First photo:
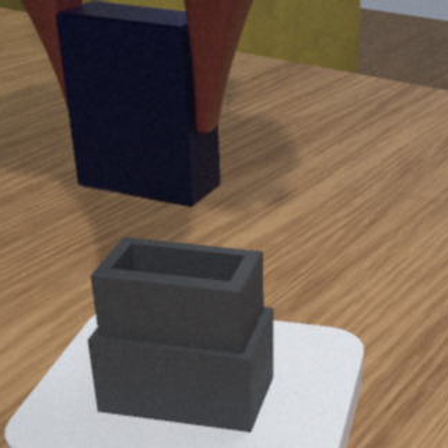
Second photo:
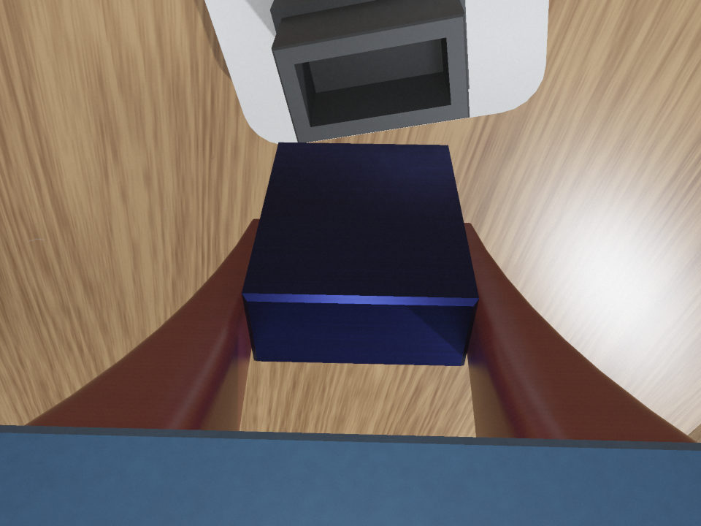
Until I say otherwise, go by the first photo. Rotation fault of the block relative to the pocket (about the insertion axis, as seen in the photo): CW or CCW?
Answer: CW
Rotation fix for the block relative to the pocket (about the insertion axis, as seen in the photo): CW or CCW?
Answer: CCW
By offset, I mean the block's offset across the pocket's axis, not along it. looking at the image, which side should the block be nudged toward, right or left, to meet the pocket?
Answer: right
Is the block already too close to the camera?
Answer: Yes
